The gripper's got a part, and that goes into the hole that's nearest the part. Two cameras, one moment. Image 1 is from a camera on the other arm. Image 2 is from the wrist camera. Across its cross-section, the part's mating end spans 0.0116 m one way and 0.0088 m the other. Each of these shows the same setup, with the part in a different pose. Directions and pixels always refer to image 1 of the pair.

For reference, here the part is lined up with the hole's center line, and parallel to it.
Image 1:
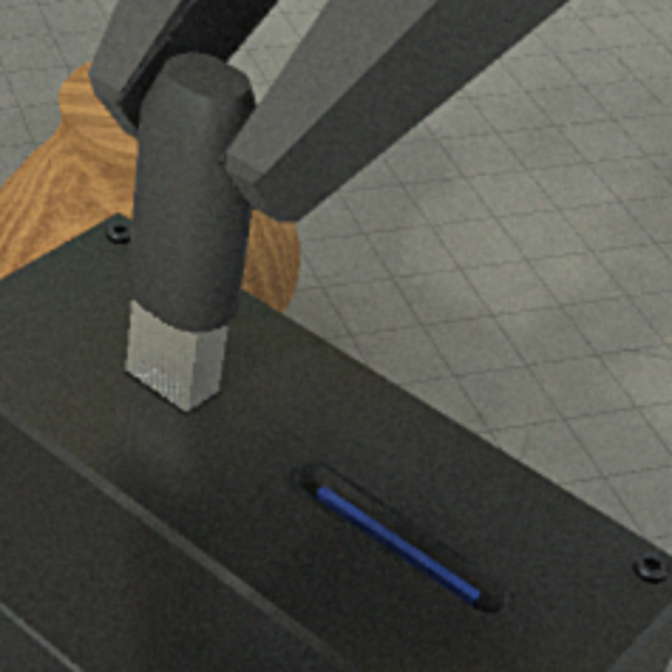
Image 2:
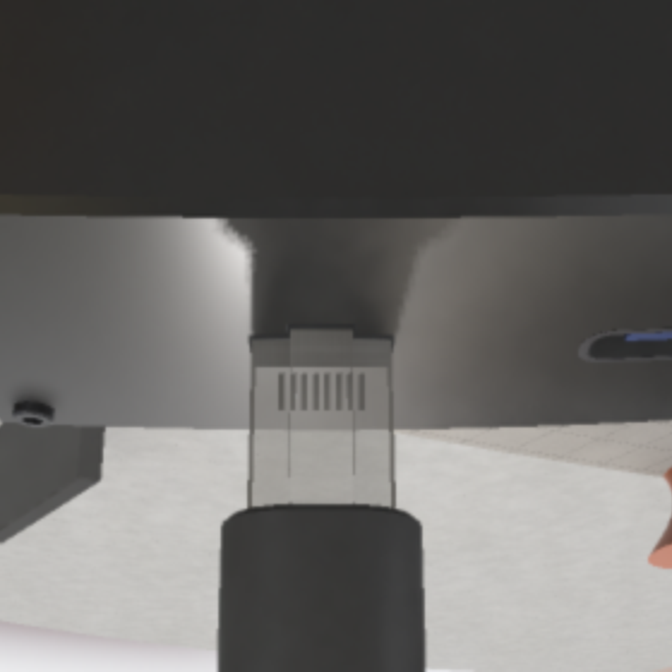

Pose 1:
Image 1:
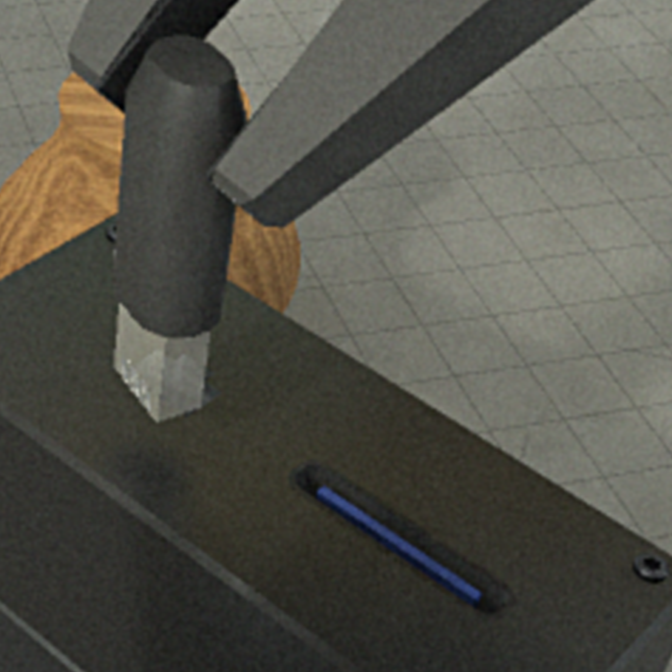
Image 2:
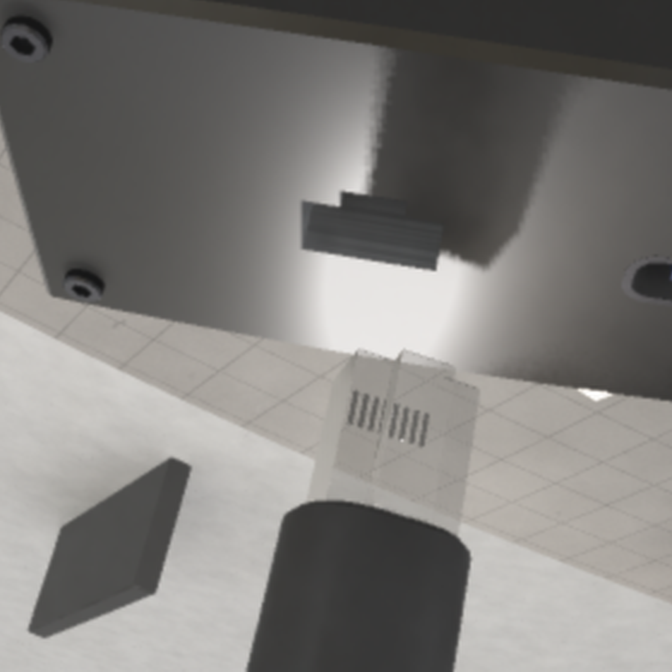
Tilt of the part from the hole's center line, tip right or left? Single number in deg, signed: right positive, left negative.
0.0

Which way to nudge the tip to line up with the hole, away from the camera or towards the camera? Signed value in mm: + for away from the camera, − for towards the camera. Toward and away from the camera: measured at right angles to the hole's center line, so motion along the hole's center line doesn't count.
10.7

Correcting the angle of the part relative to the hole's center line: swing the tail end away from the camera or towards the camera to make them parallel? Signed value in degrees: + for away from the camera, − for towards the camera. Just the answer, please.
0.0

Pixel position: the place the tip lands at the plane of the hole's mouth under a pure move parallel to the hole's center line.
(152, 434)

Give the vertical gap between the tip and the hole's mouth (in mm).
8.3 mm
